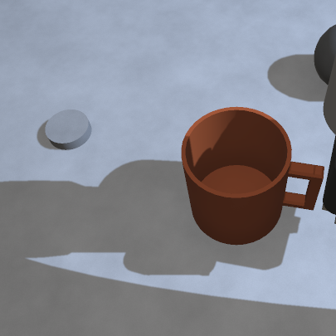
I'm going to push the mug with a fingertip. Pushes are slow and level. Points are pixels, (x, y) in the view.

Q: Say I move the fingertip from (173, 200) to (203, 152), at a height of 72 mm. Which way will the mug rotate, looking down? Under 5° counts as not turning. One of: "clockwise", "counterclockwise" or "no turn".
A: clockwise
